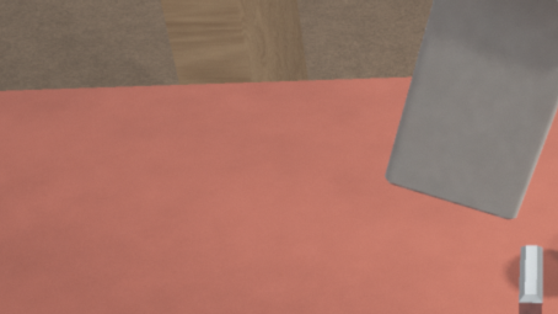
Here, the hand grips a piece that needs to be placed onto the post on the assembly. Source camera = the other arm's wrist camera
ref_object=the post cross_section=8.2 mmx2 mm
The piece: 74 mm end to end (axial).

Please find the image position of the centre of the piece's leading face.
(455, 159)
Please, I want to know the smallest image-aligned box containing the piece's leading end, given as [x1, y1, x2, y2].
[382, 103, 515, 224]
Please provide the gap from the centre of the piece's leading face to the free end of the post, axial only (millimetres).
10.4 mm
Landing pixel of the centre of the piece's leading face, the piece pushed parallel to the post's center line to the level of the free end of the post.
(459, 268)
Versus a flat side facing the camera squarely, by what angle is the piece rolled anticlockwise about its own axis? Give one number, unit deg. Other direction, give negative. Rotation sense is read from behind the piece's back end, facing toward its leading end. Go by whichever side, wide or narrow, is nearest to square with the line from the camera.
4
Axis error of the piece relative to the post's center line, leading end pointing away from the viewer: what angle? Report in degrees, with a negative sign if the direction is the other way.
-5
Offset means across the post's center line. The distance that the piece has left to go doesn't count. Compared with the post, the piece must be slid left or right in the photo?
Right
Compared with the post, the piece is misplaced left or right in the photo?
Left
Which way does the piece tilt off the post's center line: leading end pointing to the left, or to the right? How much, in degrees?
Left, 19°
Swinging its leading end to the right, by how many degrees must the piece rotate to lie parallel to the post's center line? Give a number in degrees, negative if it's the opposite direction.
19
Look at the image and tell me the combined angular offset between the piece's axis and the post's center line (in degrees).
19°
